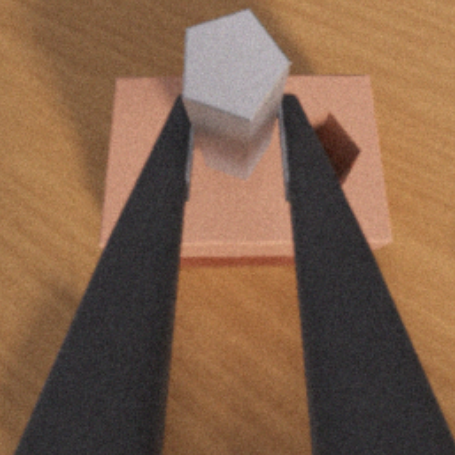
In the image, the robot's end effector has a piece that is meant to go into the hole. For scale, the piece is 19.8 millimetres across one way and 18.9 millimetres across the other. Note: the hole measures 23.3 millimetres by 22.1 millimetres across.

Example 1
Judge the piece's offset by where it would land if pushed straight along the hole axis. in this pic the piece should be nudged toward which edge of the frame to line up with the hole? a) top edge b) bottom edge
b

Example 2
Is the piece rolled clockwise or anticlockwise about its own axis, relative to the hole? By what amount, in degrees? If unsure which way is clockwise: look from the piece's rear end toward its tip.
0.7° clockwise

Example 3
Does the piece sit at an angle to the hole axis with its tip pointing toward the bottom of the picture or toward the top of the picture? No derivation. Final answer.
Up
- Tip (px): [235, 143]
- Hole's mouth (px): [321, 151]
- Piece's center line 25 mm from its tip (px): [234, 127]

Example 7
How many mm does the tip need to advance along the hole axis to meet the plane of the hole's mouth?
Unclear when looking along the axis: about 0 to 11 mm. A look from the side would help.
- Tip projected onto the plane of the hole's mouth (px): [235, 147]
